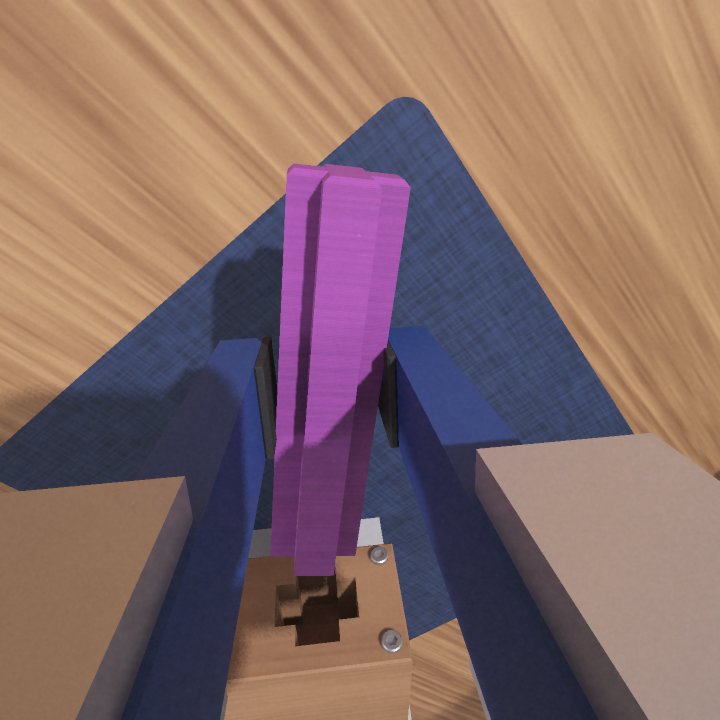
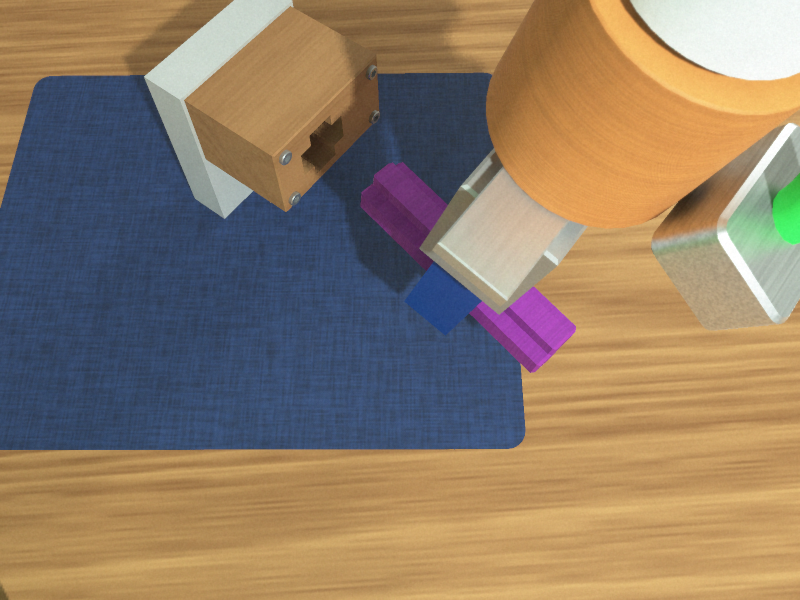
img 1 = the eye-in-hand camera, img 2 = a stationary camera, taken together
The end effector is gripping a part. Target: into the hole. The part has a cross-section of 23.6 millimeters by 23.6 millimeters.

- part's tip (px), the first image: (312, 544)
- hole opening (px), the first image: (316, 601)
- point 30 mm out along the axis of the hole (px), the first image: (308, 546)
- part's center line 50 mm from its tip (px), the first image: (326, 395)
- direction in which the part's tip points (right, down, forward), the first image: [-0.11, 0.89, 0.44]
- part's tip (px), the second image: (379, 182)
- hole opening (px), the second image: (322, 145)
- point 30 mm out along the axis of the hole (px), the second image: (377, 179)
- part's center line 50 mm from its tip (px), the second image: (463, 263)
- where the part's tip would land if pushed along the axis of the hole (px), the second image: (320, 146)
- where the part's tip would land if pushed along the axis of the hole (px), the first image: (320, 603)

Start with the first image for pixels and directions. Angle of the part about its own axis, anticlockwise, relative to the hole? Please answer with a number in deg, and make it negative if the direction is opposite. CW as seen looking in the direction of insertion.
0

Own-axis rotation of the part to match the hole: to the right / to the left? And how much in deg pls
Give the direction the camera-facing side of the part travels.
0°

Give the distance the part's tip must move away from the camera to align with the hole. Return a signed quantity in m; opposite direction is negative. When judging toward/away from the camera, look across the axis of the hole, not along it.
0.0011

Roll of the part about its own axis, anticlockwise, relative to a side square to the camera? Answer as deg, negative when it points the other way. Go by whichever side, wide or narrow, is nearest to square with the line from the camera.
6

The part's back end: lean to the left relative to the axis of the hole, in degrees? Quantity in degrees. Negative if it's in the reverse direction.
-9

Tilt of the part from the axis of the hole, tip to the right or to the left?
left

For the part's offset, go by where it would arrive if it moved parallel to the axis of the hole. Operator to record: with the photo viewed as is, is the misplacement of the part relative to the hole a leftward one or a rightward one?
Rightward

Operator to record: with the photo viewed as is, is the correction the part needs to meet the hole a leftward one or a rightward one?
Leftward

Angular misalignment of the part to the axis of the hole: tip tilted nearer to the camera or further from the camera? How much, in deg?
nearer, 7°

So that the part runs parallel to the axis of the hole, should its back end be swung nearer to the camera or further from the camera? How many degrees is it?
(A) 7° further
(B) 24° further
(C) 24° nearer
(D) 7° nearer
D

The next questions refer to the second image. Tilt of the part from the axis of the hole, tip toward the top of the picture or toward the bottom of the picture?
up

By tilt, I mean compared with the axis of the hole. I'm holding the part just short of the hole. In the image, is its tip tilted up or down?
Up
